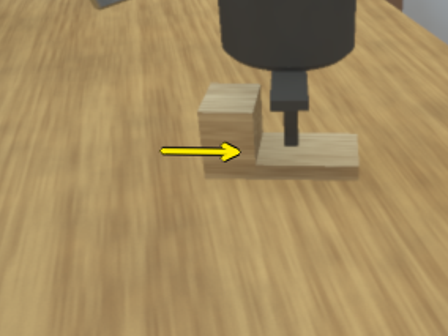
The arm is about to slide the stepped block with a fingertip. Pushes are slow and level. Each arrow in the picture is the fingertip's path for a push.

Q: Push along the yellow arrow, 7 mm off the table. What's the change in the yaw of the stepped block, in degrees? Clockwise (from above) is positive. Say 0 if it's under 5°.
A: 0
